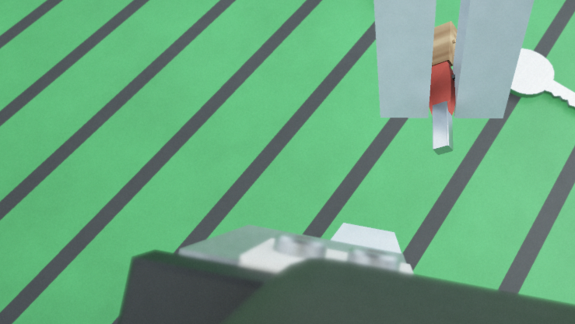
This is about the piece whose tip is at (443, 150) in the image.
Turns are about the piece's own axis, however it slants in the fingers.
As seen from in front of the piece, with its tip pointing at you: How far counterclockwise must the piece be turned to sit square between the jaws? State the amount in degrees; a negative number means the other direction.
-29
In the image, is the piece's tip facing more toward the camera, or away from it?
toward
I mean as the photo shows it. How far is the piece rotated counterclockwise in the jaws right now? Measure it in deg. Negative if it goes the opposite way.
+29
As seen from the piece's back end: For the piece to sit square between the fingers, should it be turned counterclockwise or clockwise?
counterclockwise
